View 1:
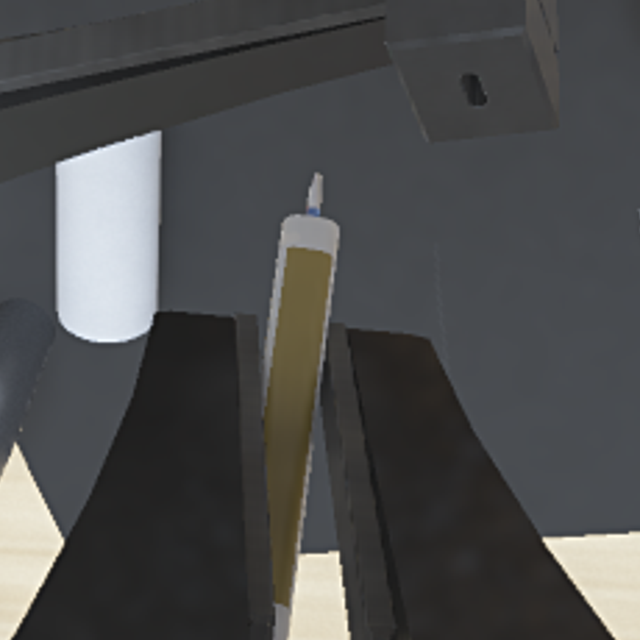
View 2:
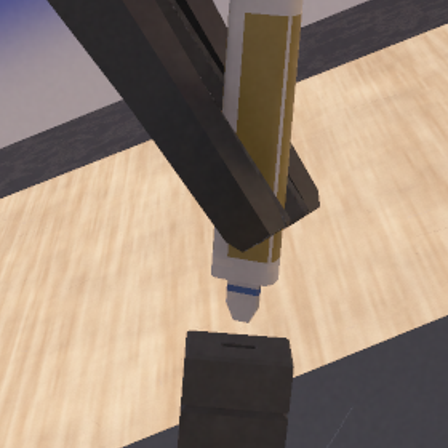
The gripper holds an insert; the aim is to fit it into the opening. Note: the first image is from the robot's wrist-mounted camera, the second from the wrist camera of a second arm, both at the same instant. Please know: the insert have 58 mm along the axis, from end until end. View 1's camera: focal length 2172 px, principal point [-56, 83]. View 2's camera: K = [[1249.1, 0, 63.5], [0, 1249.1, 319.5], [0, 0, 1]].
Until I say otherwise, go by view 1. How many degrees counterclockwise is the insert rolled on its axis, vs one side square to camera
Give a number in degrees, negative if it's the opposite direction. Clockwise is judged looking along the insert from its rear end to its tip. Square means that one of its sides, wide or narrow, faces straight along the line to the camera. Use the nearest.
-1
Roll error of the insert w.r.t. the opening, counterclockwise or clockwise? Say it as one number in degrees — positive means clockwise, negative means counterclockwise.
+20
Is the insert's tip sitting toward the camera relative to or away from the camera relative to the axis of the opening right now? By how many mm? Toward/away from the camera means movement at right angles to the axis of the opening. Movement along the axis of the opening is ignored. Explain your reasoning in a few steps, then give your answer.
View 1: tip at [316, 181], opening at [473, 90]
View 2: tip at [241, 321], opening at [238, 345]
Let g be the gap along the axis, d the offset away from view 1's camera, and s the offset to the right in view 1
s ≈ -10.5 mm
In view 1 it looks 6.3 mm out along the axis: 0.82 g + 0.58 d + 0.02 s = 6.3
In view 2 it looks 0.0 mm across the axis (right is positive): 0.98 d + 0.2 s = 0.0
Solving: g = 6.4 mm, d = 2.1 mm
So: Away, 2.1 mm
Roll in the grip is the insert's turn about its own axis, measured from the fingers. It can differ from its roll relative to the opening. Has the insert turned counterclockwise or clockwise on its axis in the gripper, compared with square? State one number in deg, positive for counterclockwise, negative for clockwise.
+1
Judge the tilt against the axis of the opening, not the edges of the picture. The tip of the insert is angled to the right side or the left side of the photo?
It is angled to the right side.
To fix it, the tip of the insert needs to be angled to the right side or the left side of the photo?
It needs to be angled to the left side.
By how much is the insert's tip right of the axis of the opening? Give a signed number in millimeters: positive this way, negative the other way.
-10.5
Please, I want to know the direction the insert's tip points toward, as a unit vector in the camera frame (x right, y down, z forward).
[0.21, -0.81, 0.55]
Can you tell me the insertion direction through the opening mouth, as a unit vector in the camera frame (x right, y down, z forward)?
[0.14, -0.82, 0.56]
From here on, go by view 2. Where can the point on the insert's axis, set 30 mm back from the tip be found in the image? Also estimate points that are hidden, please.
[263, 35]
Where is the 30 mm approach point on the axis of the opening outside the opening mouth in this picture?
[263, 85]
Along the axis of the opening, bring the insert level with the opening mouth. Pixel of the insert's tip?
[235, 377]
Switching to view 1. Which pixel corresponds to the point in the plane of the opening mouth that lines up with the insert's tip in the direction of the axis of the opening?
[320, 104]
